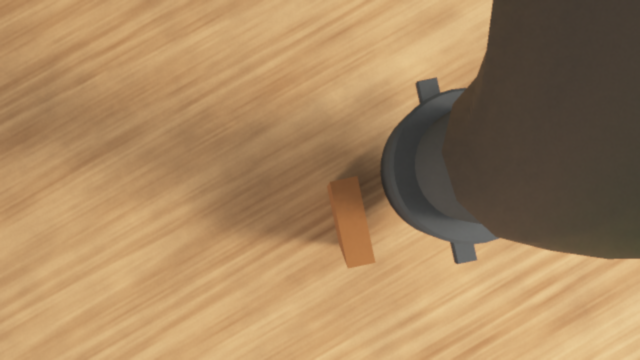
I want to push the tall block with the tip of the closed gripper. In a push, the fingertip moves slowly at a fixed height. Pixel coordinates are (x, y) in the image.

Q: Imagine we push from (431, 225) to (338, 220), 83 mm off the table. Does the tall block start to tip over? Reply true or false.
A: true
